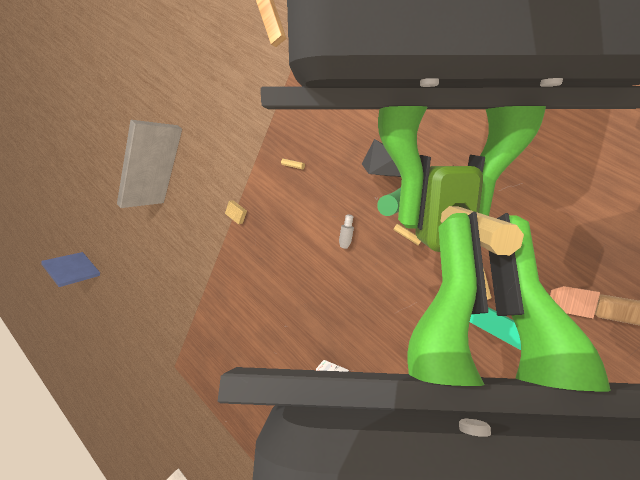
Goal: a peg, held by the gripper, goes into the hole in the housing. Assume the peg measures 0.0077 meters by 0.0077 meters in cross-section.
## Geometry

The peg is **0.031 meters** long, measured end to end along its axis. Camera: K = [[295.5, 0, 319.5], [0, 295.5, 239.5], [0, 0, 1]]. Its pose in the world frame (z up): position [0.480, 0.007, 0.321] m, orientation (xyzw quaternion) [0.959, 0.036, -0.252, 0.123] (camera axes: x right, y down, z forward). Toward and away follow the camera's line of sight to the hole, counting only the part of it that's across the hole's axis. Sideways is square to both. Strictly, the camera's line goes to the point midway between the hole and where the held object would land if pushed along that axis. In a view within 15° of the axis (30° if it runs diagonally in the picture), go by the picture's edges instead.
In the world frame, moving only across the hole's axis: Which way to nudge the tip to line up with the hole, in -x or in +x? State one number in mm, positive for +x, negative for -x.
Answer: 2.1
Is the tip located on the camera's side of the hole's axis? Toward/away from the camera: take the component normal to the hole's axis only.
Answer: yes
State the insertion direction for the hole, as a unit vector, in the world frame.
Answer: [-0.49, 0.00, -0.87]
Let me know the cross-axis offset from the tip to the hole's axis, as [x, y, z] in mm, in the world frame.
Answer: [2.1, 0.7, -1.2]
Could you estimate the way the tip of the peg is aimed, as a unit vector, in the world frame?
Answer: [-0.49, 0.00, -0.87]
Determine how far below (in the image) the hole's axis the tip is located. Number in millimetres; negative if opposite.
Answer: 1.5
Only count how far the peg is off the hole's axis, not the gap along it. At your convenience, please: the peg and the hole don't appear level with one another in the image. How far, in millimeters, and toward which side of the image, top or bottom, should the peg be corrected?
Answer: Toward the top, 1.5 mm
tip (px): (452, 217)
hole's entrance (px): (459, 215)
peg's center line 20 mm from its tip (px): (482, 230)
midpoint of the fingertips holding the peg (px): (481, 218)
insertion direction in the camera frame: [0.00, -0.25, 0.97]
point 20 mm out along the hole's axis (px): (491, 227)
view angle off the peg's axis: 26 deg
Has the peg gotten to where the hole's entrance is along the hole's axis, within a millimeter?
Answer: yes
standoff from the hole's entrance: 0.2 mm
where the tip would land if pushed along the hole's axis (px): (452, 217)
